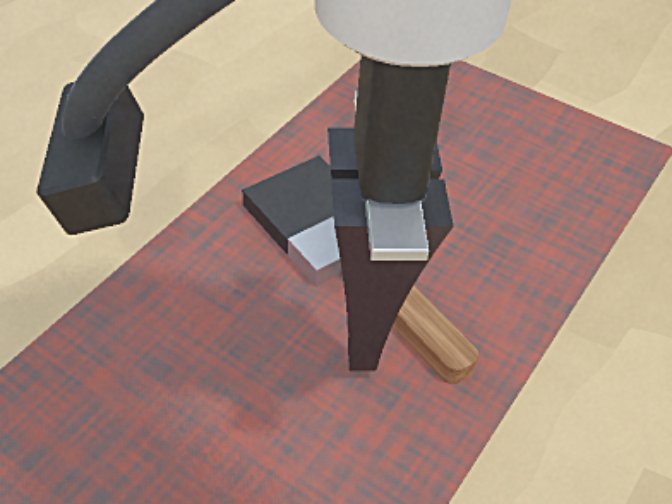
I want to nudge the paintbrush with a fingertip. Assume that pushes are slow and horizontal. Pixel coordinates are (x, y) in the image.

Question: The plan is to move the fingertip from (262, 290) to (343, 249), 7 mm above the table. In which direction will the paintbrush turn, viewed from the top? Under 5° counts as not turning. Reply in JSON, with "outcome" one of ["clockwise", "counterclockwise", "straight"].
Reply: {"outcome": "straight"}

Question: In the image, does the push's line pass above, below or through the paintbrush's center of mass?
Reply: Through it

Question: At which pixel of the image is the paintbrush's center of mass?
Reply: (347, 248)

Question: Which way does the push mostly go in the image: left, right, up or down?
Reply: right
